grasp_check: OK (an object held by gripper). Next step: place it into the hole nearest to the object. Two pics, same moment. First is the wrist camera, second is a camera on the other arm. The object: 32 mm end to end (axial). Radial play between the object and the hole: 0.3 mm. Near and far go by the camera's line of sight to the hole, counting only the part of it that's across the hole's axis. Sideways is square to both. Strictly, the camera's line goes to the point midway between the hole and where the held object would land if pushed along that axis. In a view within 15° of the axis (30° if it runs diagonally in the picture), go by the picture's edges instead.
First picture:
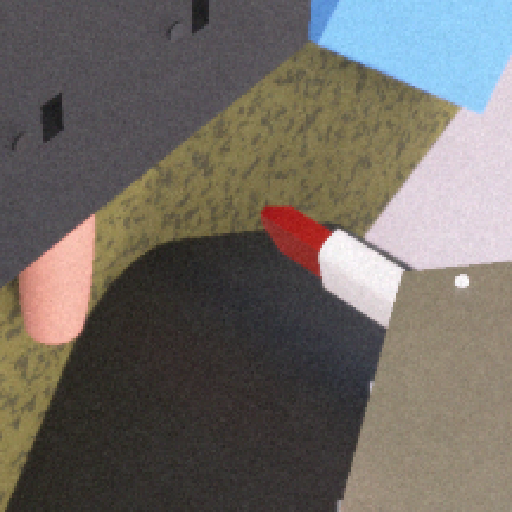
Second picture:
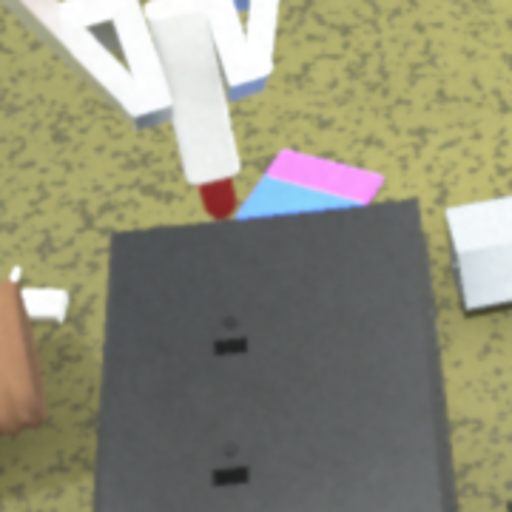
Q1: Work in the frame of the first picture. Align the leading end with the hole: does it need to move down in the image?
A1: Yes
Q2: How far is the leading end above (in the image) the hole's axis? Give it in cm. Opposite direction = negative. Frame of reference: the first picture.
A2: 0.23
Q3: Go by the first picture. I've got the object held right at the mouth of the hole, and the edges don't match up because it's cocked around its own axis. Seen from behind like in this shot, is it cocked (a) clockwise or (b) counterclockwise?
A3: b
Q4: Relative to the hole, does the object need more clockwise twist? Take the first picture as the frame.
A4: Yes.
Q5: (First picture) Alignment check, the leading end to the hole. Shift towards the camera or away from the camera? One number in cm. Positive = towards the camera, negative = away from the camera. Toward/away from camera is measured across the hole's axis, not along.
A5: -0.25
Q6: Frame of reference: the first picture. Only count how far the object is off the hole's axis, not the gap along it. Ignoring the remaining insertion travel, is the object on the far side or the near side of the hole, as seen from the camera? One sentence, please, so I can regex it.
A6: It is on the near side.
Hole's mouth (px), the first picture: (52, 118)
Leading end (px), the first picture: (264, 215)
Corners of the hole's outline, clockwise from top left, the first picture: (40, 106), (61, 92), (63, 129), (43, 144)
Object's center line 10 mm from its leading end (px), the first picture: (357, 274)
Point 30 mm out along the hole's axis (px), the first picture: (307, 274)
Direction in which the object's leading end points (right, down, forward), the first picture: [-0.77, -0.38, 0.51]
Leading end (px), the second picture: (222, 216)
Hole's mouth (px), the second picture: (230, 346)
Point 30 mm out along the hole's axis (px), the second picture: (187, 189)
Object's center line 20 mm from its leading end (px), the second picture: (193, 88)
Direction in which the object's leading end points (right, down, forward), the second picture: [0.03, 0.69, 0.72]
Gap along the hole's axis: 2.50 cm
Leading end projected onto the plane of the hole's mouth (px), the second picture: (256, 345)
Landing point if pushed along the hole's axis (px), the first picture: (52, 88)
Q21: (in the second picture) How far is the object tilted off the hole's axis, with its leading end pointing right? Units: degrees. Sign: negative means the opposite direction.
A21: -1
